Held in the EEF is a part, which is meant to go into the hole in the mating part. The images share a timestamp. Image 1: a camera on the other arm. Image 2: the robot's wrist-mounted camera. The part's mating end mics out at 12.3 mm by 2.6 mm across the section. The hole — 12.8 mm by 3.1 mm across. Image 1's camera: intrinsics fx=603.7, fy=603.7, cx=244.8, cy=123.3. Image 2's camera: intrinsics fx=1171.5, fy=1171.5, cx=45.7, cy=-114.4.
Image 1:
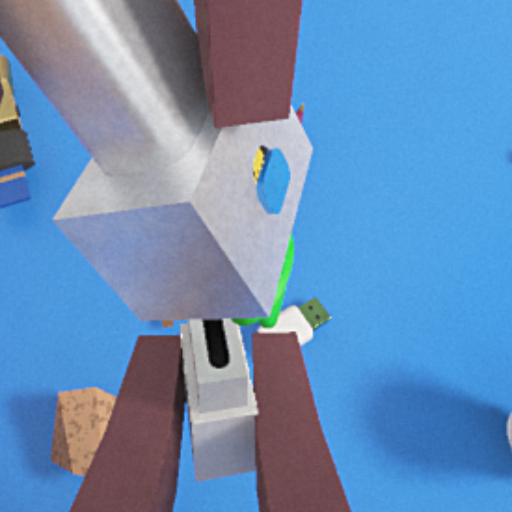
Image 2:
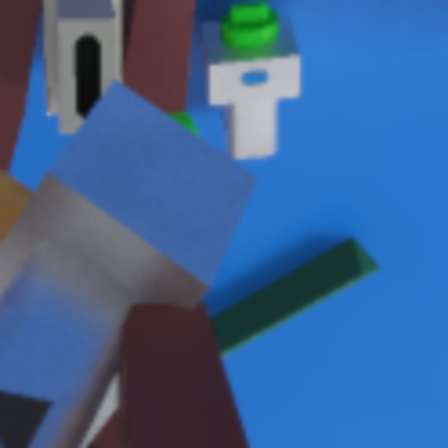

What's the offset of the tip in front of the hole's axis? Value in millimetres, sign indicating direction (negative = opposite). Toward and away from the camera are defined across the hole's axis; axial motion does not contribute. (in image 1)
+2.1
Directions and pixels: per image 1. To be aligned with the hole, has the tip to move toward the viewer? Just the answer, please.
no
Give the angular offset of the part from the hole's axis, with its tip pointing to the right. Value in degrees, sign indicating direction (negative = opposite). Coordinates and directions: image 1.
+25
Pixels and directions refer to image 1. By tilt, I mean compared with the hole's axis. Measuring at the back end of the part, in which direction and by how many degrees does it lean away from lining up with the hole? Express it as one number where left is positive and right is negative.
+25°
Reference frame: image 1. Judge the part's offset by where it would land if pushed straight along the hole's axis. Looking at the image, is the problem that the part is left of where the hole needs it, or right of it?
It's right of it.
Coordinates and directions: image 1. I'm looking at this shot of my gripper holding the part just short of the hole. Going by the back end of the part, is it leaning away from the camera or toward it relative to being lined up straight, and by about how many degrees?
Toward the camera, 5°
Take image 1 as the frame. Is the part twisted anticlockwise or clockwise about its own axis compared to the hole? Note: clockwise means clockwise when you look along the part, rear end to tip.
clockwise
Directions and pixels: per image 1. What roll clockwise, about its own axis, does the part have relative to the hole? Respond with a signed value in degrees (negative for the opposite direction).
+28
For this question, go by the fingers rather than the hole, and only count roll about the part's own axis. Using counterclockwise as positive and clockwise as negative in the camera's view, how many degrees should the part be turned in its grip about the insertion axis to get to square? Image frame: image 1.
+28°
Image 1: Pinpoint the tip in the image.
[276, 295]
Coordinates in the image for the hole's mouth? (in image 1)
[215, 335]
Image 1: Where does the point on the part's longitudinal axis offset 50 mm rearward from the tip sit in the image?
[104, 31]
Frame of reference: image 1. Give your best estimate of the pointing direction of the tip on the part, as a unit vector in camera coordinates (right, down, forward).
[0.42, 0.75, 0.52]
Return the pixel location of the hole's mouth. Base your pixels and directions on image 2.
[87, 77]
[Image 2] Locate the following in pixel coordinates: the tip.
[166, 144]
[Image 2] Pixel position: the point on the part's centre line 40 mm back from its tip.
[48, 345]
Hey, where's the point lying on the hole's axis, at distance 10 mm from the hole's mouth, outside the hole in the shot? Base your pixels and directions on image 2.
[93, 114]
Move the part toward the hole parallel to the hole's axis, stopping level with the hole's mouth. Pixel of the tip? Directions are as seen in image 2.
[155, 99]
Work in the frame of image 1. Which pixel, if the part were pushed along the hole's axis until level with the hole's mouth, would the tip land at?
[274, 346]
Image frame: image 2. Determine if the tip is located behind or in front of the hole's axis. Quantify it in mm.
behind, 5.6 mm
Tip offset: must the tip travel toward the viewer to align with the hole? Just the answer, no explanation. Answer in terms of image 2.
yes
